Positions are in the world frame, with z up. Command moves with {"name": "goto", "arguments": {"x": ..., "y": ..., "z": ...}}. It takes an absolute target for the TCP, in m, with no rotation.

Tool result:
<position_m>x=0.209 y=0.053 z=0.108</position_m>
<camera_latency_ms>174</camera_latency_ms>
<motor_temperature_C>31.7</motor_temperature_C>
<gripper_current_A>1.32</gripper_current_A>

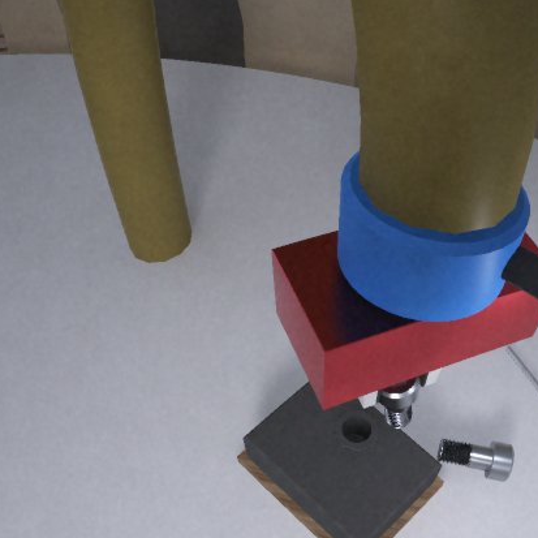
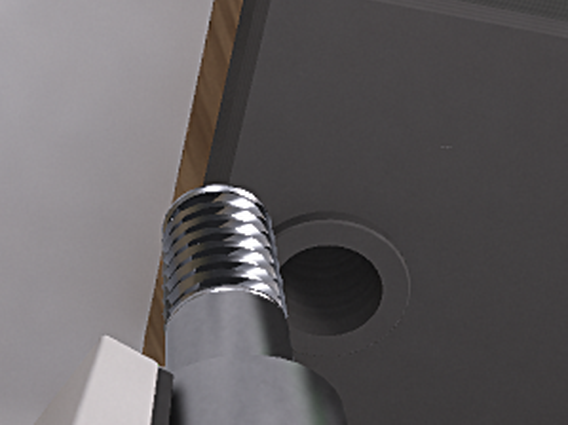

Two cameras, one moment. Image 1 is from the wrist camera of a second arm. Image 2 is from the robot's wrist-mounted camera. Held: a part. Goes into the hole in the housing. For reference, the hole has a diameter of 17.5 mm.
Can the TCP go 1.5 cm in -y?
{"name": "goto", "arguments": {"x": 0.209, "y": 0.038, "z": 0.108}}
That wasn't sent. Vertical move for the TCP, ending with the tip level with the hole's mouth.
{"name": "goto", "arguments": {"x": 0.209, "y": 0.053, "z": 0.101}}
